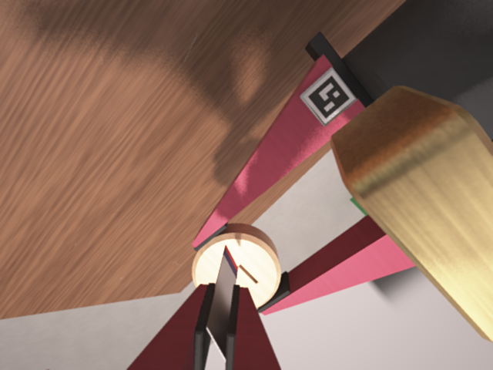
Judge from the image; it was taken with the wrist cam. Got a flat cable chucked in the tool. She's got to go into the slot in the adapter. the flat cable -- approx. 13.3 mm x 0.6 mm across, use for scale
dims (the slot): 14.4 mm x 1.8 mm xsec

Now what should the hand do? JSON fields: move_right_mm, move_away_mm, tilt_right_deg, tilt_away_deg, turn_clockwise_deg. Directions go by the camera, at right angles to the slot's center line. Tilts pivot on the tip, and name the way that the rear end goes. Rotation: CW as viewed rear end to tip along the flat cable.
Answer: {"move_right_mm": 9.2, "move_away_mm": 16.3, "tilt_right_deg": 1, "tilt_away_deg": 3, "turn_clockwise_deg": -16}

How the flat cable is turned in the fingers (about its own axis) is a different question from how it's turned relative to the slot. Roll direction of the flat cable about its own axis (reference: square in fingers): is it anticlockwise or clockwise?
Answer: anticlockwise
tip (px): (231, 256)
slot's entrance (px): (248, 274)
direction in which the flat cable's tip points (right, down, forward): [0.04, -0.19, 0.98]
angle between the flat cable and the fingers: 0 degrees
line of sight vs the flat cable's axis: 27 degrees
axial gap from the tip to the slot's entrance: 11 mm
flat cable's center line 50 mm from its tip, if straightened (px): (218, 342)
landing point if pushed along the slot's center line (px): (233, 245)
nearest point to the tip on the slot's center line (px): (248, 287)
